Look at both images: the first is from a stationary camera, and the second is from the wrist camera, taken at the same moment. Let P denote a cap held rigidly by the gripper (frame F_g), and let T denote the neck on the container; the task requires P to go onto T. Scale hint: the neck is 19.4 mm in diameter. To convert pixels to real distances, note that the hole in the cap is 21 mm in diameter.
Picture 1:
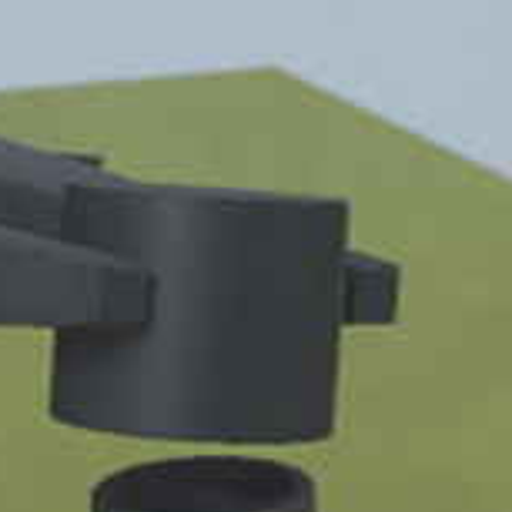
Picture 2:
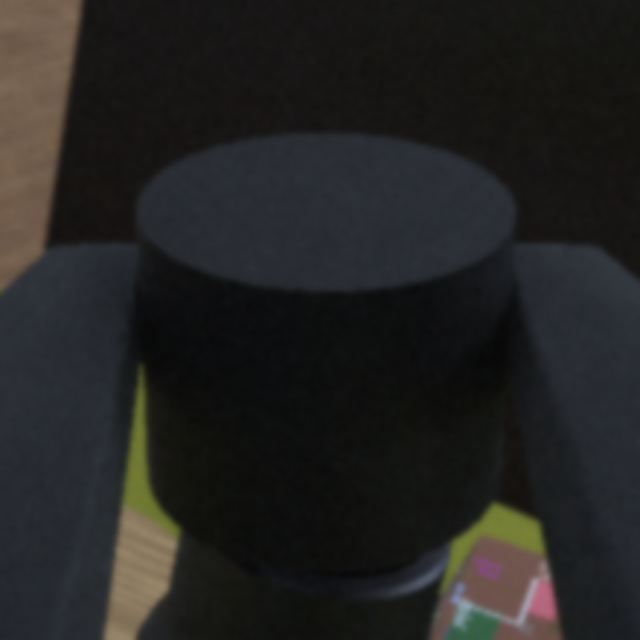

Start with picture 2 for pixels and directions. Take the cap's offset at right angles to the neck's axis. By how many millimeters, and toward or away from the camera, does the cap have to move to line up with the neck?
2.1 mm away from the camera.

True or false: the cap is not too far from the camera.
True

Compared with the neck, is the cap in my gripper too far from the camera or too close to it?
It's too close to the camera.

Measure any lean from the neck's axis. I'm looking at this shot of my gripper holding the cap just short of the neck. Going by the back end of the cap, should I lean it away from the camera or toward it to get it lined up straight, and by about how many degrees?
Away from the camera, 4°

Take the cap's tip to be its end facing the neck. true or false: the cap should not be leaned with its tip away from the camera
true

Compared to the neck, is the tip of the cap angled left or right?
Right.
